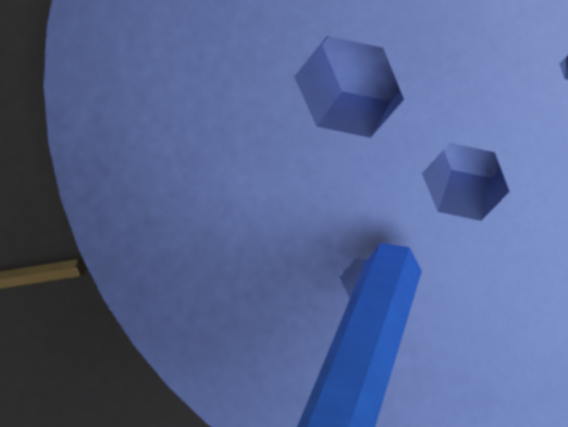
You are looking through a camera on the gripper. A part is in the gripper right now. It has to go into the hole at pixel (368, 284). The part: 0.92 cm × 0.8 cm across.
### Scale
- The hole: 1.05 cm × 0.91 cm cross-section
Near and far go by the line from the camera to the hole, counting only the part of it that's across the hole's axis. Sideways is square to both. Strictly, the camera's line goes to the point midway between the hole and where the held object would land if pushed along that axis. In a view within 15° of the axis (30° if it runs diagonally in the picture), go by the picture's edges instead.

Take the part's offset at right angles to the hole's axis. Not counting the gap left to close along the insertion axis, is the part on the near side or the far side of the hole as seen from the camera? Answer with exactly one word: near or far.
near
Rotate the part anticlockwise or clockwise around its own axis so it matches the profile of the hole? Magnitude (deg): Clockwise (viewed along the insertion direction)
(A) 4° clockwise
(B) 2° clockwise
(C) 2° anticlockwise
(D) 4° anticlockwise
A
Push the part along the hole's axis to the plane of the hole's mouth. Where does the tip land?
x=405, y=234
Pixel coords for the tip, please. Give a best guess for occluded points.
x=394, y=265
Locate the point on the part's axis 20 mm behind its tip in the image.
x=368, y=337
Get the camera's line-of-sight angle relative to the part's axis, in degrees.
32
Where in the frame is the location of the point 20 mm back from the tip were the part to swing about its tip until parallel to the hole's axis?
x=366, y=337
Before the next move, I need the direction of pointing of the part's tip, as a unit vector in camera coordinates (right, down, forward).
[0.09, -0.40, 0.91]
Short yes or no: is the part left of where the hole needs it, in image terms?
No
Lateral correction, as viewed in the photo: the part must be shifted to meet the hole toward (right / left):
Left
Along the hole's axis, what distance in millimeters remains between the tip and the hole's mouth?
10.1 mm
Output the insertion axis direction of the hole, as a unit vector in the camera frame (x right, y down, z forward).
[0.10, -0.40, 0.91]
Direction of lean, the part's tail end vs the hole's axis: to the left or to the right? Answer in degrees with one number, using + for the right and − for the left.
+1
